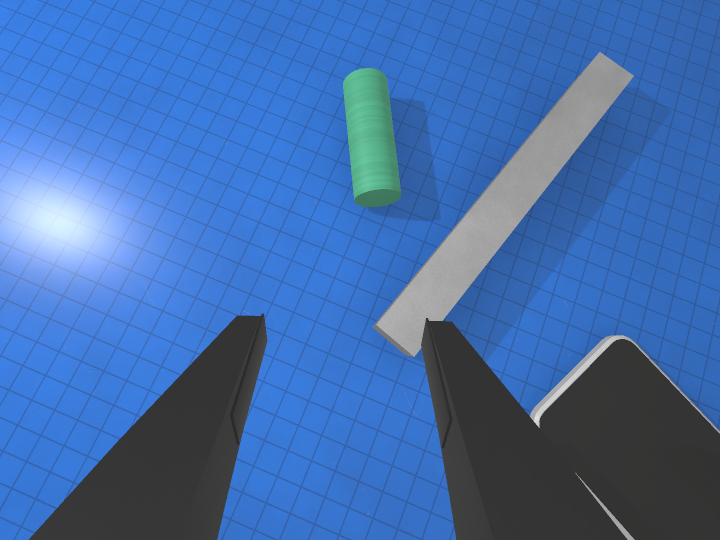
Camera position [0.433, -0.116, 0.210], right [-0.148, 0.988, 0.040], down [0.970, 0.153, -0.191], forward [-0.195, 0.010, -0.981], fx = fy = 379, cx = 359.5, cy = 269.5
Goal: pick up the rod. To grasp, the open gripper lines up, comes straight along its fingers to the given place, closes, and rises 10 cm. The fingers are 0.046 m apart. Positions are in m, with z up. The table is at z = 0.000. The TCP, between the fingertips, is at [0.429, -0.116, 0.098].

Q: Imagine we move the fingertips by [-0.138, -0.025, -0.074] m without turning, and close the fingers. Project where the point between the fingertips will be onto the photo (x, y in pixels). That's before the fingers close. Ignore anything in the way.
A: [338, 78]

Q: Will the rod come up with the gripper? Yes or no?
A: No

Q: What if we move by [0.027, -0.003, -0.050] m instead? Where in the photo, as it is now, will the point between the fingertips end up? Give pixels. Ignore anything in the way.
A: [327, 398]
